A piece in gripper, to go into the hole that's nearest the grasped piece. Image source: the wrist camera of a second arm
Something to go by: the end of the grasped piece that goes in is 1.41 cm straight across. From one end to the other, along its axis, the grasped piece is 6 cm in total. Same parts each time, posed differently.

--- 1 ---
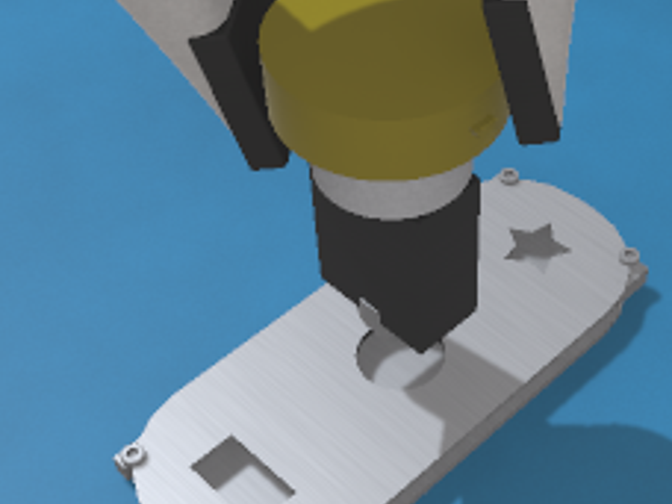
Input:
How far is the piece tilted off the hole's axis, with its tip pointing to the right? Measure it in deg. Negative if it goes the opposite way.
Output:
0

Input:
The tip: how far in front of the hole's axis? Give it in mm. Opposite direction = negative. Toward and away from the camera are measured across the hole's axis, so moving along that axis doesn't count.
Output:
0.0

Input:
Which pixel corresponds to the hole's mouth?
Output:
x=400, y=354

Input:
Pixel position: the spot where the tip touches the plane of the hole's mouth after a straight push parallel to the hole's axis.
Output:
x=400, y=354

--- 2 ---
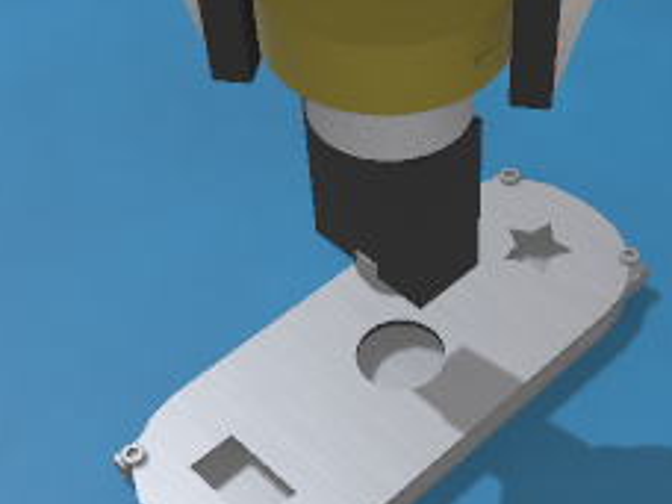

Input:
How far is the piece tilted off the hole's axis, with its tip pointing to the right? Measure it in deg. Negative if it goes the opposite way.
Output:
0

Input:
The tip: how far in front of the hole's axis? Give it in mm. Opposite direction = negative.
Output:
0.0

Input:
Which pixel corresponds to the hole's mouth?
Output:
x=400, y=354

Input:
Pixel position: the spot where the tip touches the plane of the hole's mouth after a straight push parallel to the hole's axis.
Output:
x=400, y=354

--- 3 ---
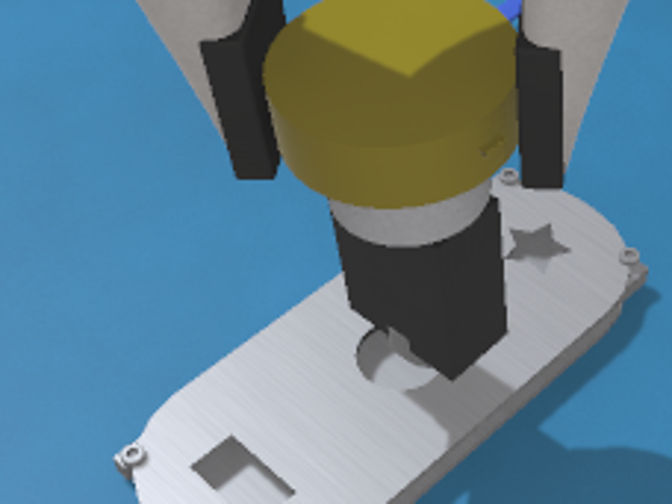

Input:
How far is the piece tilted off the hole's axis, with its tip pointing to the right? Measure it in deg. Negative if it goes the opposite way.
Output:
4

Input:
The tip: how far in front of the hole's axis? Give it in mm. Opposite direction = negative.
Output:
5.9

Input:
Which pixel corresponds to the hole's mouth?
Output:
x=400, y=354

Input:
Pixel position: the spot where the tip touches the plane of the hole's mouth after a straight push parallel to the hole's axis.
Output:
x=431, y=379

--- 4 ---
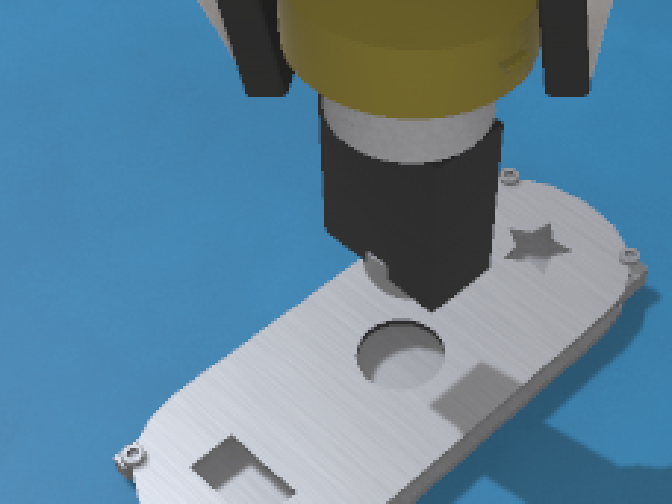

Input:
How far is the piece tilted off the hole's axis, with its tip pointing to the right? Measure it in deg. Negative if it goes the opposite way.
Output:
-2

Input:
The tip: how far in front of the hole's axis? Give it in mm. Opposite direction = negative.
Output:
2.5

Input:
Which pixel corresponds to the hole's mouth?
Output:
x=400, y=354

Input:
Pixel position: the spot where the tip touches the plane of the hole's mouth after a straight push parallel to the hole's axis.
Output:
x=409, y=364

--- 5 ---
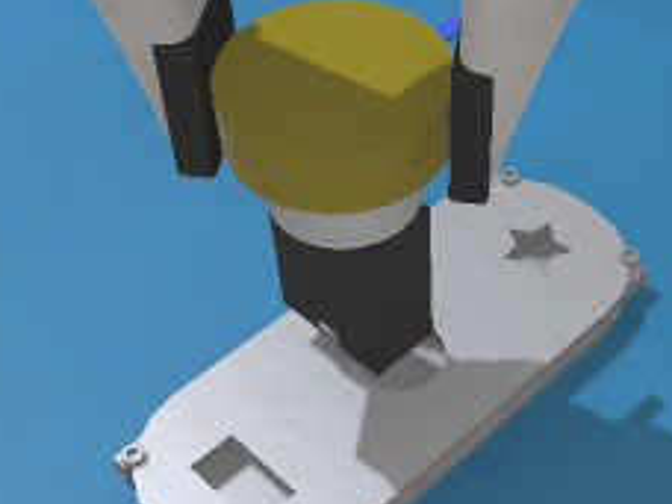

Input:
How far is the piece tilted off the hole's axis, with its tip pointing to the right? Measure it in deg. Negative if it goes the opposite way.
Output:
1

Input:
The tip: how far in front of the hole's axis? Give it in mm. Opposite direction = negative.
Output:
-2.7

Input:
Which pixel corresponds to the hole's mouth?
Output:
x=400, y=354

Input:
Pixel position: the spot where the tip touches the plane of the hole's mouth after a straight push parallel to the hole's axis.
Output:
x=359, y=344

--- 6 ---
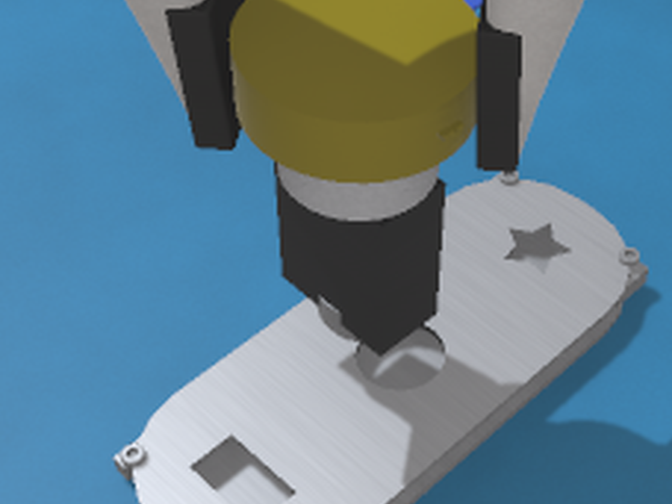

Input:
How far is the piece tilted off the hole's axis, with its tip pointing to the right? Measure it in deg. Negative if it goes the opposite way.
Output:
-3

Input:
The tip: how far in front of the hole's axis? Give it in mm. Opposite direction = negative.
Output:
-1.0

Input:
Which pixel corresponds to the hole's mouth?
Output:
x=400, y=354

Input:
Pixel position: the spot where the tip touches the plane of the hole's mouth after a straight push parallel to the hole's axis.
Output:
x=361, y=352
